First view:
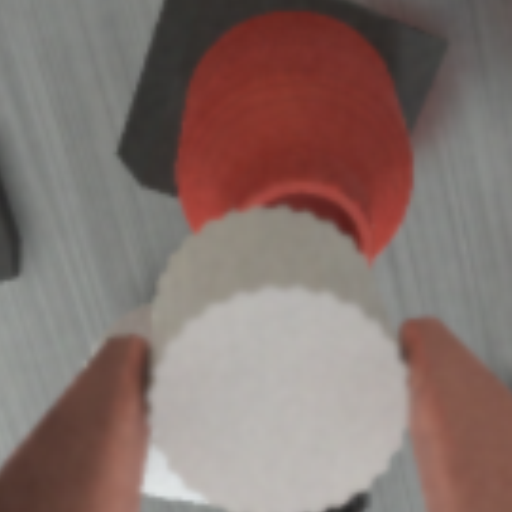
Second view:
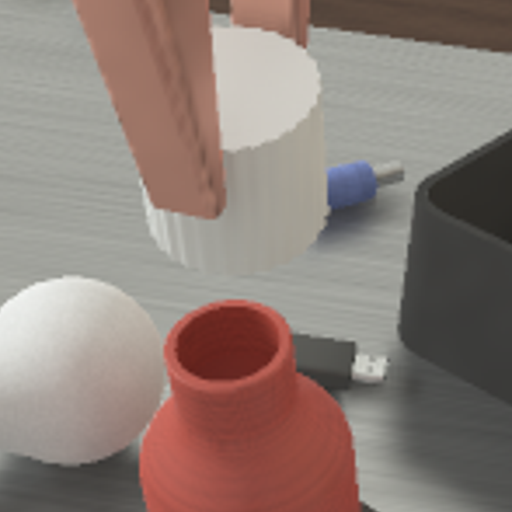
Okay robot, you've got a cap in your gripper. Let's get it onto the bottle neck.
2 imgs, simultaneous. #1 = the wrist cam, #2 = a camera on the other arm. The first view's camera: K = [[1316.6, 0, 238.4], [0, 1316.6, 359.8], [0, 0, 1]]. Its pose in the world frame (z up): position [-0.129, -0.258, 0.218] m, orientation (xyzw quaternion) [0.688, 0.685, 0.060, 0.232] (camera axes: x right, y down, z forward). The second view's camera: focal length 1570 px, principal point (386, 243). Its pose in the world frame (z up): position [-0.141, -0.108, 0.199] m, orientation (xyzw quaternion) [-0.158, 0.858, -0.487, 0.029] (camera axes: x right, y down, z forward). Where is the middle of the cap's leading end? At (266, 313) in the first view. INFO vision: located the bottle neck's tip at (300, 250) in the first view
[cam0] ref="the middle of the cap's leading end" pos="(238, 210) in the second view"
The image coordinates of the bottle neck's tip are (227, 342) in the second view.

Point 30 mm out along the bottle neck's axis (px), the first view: (308, 360)
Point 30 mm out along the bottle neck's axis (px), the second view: (202, 193)
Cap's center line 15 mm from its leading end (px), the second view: (229, 132)
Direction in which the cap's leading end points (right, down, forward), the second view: [0.01, 0.69, 0.72]
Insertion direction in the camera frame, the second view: [0.05, 0.74, 0.67]
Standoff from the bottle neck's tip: 24 mm
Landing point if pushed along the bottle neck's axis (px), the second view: (256, 326)
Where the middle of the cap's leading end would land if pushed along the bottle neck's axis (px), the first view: (265, 231)

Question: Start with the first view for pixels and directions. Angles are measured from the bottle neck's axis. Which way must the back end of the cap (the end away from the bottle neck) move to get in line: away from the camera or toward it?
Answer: Away from the camera

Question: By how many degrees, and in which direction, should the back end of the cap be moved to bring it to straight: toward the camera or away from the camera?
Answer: 3°, away from the camera

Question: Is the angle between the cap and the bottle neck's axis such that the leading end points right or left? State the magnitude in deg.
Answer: 3 deg left

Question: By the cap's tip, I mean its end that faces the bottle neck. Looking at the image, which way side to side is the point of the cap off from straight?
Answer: Left

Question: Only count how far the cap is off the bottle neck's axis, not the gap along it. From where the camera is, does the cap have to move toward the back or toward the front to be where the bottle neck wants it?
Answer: back

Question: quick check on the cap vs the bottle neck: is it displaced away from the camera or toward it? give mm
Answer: toward the camera, 3 mm

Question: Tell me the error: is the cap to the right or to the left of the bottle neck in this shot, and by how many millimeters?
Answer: To the left, 4 millimeters

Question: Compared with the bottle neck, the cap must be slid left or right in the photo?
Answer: Right

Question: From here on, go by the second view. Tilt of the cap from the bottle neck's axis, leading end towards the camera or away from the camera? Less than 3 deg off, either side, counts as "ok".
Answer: Away

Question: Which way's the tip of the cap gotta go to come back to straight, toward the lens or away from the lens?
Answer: Toward
